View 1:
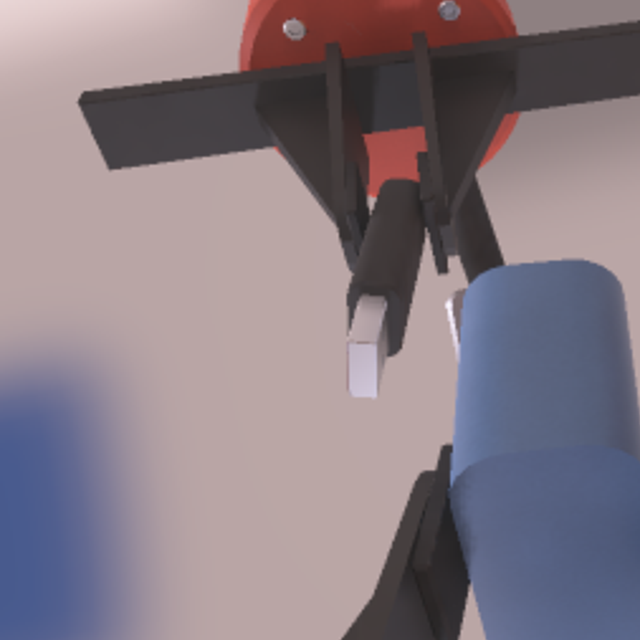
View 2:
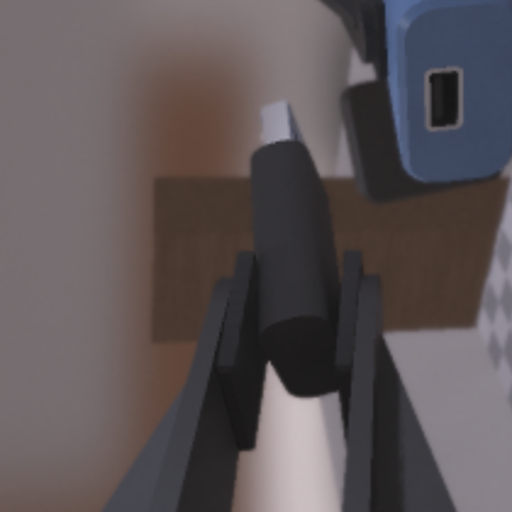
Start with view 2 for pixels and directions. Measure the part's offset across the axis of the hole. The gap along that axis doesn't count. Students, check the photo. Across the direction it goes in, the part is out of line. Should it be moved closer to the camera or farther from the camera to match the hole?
Farther
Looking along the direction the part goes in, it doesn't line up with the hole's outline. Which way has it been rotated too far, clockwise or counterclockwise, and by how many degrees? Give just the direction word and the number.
counterclockwise 11
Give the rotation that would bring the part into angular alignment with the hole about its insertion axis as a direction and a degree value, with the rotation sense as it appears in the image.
clockwise 11 deg
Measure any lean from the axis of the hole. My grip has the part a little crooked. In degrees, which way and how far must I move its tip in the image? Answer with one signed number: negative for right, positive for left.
-3°
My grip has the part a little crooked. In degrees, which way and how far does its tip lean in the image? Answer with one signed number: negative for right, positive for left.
3°
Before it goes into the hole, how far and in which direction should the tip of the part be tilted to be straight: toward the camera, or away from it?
2° toward the camera
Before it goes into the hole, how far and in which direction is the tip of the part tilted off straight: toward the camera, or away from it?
2° away from the camera
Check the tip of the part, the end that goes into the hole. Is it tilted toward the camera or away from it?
Away from it
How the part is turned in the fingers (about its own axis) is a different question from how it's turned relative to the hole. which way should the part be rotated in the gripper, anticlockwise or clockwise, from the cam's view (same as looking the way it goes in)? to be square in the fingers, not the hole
clockwise
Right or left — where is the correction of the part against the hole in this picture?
Right
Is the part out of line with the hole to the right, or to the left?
left
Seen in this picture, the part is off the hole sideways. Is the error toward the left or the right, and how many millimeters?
Toward the left, 27 mm
